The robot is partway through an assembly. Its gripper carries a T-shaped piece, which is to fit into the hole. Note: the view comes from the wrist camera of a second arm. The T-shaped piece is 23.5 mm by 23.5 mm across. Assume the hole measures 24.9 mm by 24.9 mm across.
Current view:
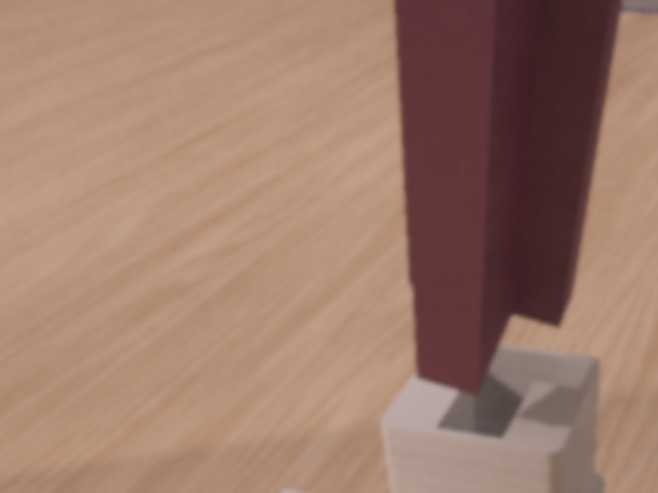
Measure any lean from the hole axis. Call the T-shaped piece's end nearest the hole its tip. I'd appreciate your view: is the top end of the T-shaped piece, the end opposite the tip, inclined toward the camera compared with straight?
Yes

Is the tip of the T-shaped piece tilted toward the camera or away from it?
away
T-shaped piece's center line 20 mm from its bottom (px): (478, 214)
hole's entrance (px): (495, 389)

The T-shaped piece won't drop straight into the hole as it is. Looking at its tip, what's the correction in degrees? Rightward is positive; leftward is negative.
+4°

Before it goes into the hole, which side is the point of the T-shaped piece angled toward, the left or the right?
It's angled toward the left.
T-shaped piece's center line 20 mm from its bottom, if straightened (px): (465, 186)
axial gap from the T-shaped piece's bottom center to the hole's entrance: 11 mm
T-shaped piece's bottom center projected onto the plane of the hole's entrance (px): (477, 392)
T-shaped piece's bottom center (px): (474, 328)

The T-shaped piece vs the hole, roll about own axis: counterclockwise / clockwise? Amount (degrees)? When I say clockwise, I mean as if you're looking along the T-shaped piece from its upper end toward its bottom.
0°
